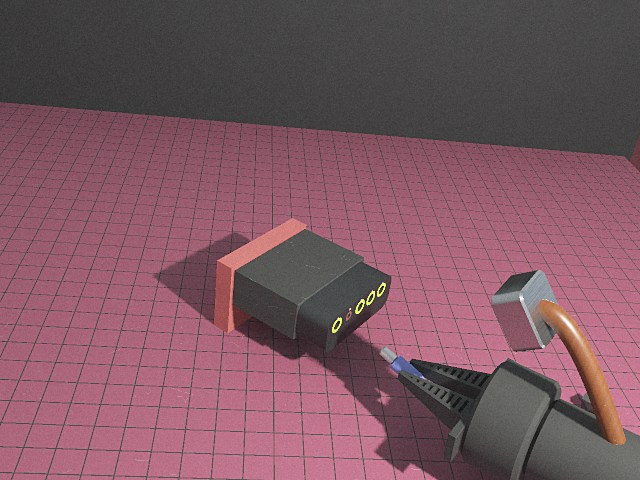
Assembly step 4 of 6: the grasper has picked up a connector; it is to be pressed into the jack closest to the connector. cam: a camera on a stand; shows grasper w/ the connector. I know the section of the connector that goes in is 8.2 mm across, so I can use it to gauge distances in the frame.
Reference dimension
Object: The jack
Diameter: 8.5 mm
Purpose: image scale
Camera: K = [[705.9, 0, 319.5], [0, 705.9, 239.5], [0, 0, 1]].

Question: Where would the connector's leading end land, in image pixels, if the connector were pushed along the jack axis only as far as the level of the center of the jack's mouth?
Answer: x=337, y=324
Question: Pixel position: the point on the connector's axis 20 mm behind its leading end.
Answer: x=401, y=366
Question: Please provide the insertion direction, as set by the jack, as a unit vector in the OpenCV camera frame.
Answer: [-0.80, -0.39, 0.45]
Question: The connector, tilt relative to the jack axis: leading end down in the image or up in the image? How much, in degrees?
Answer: Up, 13 deg
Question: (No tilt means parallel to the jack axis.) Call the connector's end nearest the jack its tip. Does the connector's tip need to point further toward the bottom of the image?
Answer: Yes
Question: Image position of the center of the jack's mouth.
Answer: x=336, y=325
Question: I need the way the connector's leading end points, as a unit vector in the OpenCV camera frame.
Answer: [-0.73, -0.63, 0.26]
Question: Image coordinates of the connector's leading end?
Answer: x=381, y=349
